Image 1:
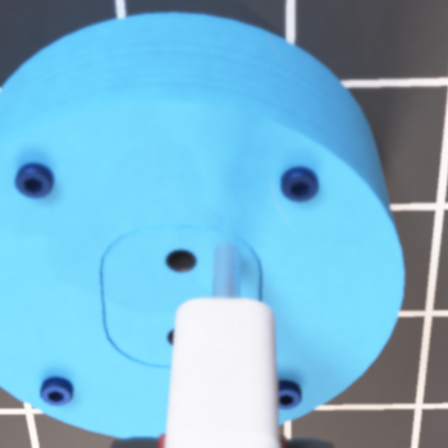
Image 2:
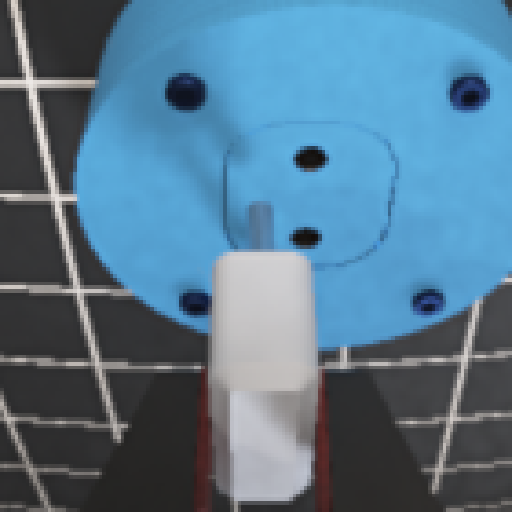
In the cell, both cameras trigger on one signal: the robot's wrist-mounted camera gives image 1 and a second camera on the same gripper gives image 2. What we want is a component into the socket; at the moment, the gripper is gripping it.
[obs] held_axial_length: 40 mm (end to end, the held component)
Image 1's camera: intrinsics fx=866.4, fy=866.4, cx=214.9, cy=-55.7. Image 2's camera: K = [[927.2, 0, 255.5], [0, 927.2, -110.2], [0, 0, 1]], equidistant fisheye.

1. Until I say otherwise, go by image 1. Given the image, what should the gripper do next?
Move the component 0.0078 m to the left and 0.0073 m away from the viewer. Then push it straight in.
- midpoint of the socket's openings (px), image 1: (181, 300)
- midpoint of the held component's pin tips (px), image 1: (226, 291)
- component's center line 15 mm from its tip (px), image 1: (225, 370)
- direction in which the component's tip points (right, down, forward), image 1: [0.03, -0.45, 0.89]
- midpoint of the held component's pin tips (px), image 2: (259, 247)
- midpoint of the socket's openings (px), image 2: (308, 200)
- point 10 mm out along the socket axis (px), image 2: (310, 244)
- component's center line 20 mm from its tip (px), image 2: (261, 341)
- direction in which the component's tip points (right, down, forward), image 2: [-0.01, -0.43, 0.90]
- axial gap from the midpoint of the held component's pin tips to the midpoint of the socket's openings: 0.0044 m
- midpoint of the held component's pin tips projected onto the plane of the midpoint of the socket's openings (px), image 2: (260, 229)
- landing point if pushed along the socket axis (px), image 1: (226, 271)
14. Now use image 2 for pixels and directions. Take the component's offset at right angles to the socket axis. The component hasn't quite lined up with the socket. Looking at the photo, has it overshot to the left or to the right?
It has overshot to the left.
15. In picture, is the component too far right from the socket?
No
